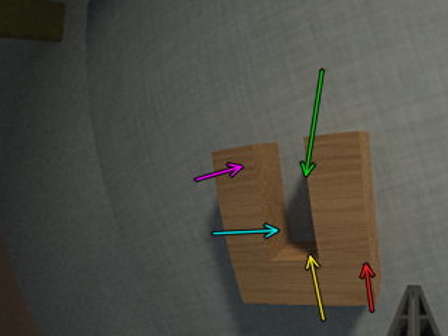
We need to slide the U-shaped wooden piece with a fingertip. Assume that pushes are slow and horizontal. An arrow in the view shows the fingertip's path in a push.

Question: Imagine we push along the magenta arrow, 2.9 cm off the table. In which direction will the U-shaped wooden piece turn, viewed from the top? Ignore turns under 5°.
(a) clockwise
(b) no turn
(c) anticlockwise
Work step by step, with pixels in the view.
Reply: The push goes from [196, 179] to [240, 166].
In the view, it goes mostly right.
The center of mass is at [300, 227]. Projected to the push's height, it's at [293, 233].
The push's line passes above the center of mass.
Pushing right, above the center of mass, turns it clockwise.
Answer: a
